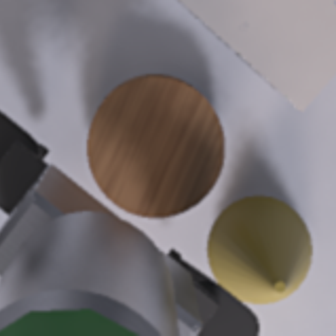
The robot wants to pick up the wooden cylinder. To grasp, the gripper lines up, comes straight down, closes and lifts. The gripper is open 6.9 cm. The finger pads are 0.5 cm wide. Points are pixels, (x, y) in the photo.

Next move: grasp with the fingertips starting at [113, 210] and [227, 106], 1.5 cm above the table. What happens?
It's held firmly, and lifts cleanly.
